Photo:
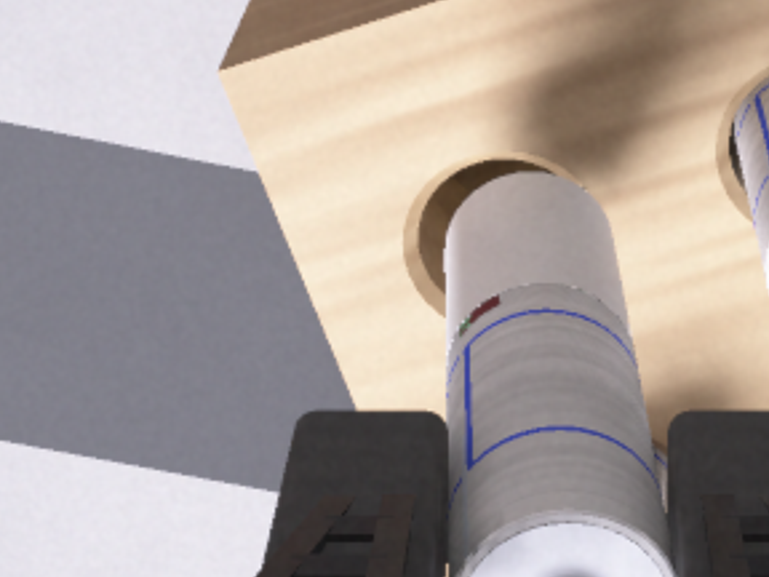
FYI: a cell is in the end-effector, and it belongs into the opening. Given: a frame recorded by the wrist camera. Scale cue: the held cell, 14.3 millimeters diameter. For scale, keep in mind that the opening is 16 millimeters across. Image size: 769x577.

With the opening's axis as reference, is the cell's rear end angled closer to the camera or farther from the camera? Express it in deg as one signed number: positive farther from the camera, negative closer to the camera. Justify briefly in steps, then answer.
Tip at [529, 247]
30 mm back along its center line: [548, 437]
If it were straight, that would be at [523, 436]
The difference has a component of 0.7 px farther from the camera
At about 12.47 px/mm, that's 0.7 / 12.47 = 0.1 mm
Its rear end leans asin(0.1 / 30) = 0° that way
=> 0
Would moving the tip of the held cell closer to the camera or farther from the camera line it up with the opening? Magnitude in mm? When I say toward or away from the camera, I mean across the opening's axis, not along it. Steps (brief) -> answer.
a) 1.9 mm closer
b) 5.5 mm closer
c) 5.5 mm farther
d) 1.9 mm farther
Tip at [529, 247], opening at [504, 245]
Gap along the axis ≈ 11.5 mm
Pushed straight in, it lands at [531, 190]
Its miss has a component of 55.6 px closer to the camera
Scale that way ≈ 10.05 px/mm
Offset = 55.6 / 10.05 = 5.5 mm
=> c
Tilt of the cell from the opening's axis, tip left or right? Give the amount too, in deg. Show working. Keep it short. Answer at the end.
Tip at [529, 247]
30 mm back along its center line: [548, 437]
If it were straight, that would be at [523, 436]
The difference has a component of 24.5 px right
At about 14.19 px/mm, that's 24.5 / 14.19 = 1.7 mm
Its rear end leans asin(1.7 / 30) = 3° that way, so its tip points left
=> left, 3°
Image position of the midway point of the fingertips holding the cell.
[558, 474]
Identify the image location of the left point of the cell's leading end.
[445, 245]
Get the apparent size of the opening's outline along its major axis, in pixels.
175 px
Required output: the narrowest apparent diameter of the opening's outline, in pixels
158 px
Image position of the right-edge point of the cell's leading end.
[613, 248]
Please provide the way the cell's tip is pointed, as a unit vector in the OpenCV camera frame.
[-0.06, -0.31, 0.95]
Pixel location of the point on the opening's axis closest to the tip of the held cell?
[500, 304]
